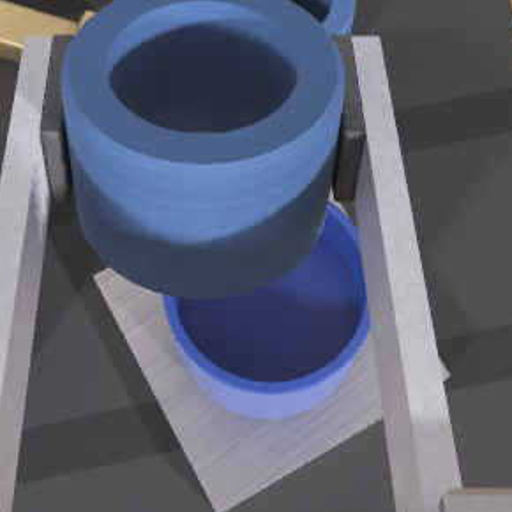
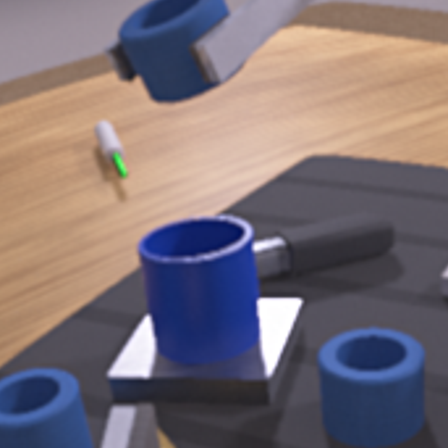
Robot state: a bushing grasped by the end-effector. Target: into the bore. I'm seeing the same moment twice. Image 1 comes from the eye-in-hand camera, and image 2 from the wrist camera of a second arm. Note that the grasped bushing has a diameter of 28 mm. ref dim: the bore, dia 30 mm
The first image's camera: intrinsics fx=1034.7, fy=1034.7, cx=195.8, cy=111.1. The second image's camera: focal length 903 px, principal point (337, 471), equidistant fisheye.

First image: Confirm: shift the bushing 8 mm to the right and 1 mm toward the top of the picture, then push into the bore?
Not yet. Swing the bushing's top 2.7° to the left and 21.3° toward the bottom of the picture, pivoting on its lower end. Then make that move, and slide it straight in.
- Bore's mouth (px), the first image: (269, 283)
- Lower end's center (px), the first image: (201, 193)
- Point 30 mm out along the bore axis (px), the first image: (272, 229)
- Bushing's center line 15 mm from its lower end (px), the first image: (202, 99)
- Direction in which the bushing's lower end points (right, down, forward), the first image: [0.00, 0.69, 0.72]
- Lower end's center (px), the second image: (197, 73)
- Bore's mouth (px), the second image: (194, 237)
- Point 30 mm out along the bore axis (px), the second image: (181, 137)
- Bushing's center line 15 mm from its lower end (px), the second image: (174, 25)
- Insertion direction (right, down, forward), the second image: [0.05, 0.79, 0.61]
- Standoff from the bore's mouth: 48 mm
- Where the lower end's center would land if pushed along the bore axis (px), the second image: (217, 241)
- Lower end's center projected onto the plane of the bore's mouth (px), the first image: (216, 291)
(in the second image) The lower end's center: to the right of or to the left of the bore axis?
Right
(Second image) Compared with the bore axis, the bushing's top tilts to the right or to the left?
Left
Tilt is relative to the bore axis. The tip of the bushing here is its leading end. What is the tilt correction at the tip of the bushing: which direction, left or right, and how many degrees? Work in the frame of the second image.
Left, 17.5°
